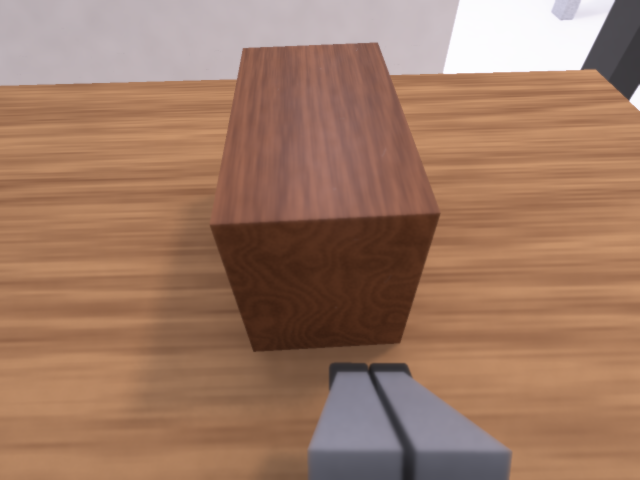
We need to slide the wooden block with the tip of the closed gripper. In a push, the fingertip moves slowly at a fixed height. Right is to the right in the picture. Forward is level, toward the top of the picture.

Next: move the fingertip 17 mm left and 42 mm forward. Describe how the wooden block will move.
It slides, and turns clockwise by about 5° (seen from above).

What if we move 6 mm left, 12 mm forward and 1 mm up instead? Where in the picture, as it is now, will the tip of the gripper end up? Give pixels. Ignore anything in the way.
(343, 333)

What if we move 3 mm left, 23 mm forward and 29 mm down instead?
(346, 345)

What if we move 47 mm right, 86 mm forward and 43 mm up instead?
(508, 51)
